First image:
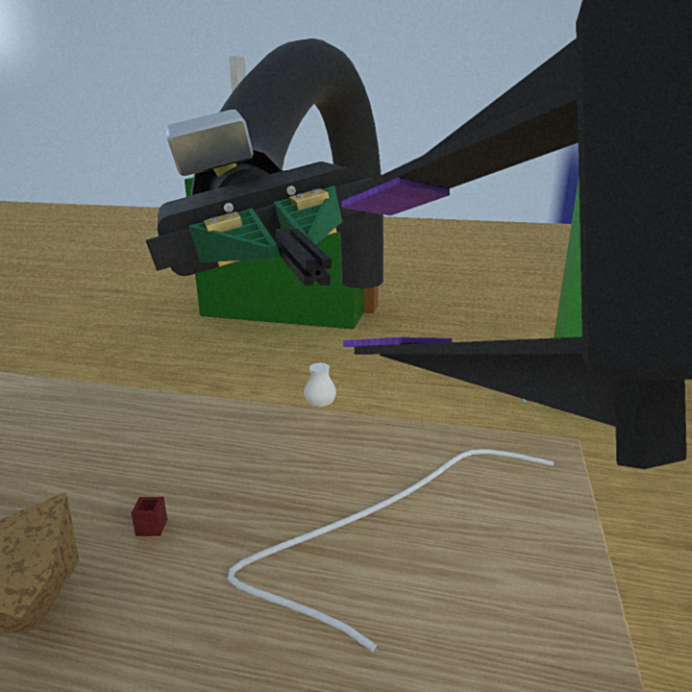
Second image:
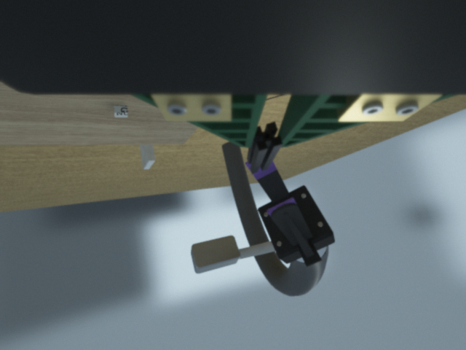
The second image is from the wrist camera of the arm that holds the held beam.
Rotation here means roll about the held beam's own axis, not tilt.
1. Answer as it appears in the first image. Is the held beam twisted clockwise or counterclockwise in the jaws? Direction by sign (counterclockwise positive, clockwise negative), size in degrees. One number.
-17

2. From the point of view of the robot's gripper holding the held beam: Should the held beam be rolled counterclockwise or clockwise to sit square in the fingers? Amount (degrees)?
clockwise, 17 deg

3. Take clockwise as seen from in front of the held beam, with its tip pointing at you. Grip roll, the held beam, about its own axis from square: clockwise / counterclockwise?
clockwise
